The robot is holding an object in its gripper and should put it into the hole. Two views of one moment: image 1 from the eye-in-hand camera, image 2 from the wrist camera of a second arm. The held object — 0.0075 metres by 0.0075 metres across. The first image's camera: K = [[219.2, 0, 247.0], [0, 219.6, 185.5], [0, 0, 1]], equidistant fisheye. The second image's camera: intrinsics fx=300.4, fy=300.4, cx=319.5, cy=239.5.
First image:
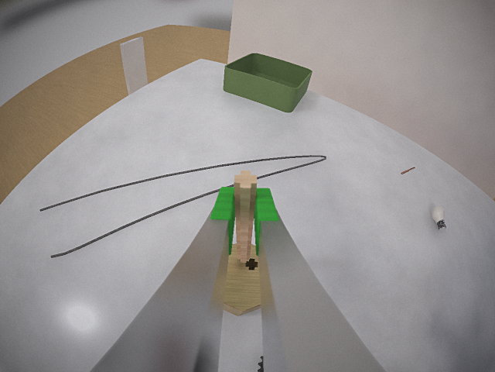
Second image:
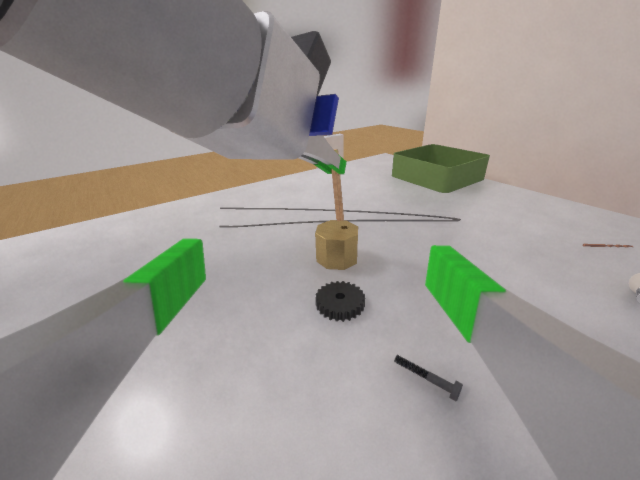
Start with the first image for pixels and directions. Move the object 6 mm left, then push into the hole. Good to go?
Not yet. That move goes the wrong way. Swing the object's back end 5° right, pivoting on its tip. Shift the object 6 mm right. Then guide it straight in.
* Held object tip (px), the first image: (243, 256)
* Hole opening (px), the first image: (251, 264)
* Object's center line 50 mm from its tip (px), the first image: (244, 214)
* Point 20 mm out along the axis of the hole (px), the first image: (256, 253)
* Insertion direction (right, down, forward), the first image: [-0.12, 0.62, 0.77]
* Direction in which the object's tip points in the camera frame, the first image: [-0.02, 0.63, 0.78]
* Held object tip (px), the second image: (340, 219)
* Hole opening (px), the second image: (344, 227)
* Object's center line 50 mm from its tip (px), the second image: (335, 173)
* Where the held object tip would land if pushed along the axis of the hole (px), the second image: (340, 225)
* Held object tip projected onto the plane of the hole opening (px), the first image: (242, 260)
